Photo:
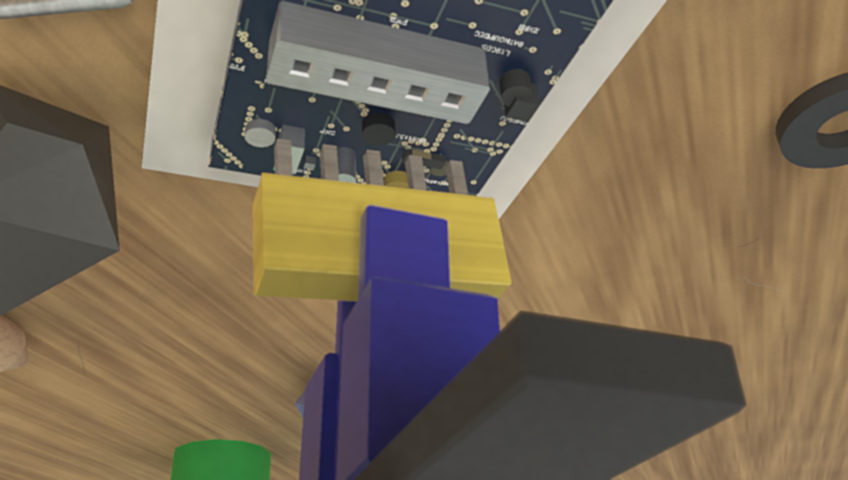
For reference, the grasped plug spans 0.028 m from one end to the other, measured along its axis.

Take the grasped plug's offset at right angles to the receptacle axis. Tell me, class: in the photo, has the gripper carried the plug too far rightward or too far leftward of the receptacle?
It has carried it too far leftward.

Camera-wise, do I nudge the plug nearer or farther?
farther

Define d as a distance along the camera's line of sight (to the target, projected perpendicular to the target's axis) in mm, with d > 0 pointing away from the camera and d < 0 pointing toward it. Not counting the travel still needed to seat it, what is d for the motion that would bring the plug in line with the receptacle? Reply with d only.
6.4

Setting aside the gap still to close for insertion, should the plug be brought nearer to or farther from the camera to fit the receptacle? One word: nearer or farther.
farther

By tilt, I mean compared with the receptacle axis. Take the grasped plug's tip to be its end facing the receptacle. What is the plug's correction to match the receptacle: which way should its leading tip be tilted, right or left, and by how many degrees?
Right, 4.3 degrees

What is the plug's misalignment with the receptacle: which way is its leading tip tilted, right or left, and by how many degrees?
Left, 4.3 degrees

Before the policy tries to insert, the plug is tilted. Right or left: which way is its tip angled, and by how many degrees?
Left, 4.3 degrees
